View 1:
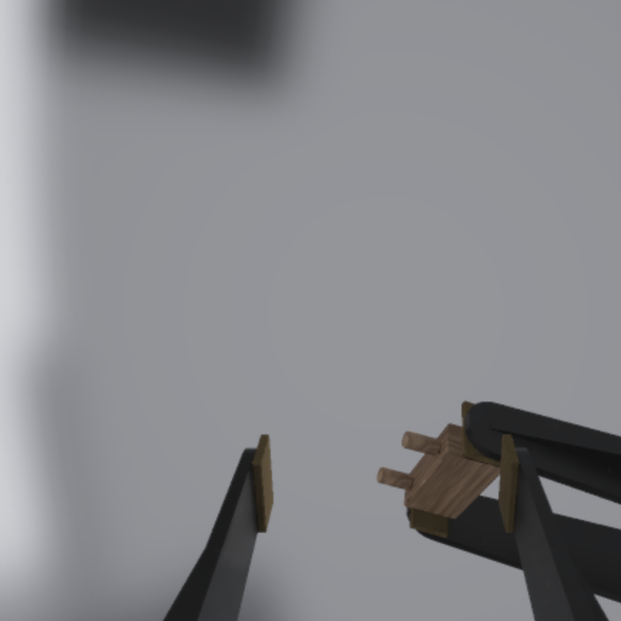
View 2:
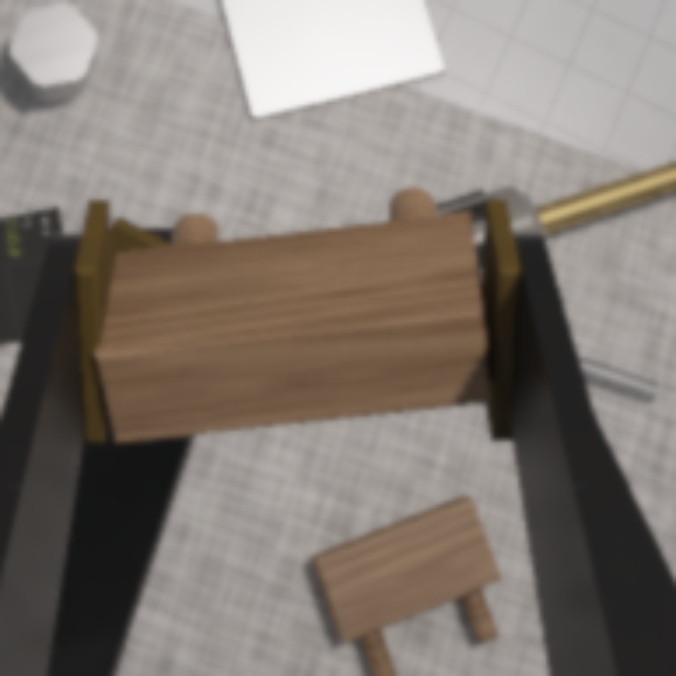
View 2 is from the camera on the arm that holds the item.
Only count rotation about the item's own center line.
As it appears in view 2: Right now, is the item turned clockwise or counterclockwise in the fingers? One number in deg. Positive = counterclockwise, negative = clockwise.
8.8
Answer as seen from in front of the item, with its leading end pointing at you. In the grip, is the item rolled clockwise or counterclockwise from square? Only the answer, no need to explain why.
Clockwise
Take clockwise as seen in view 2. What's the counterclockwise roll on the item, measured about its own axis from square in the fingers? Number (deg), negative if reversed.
8.8
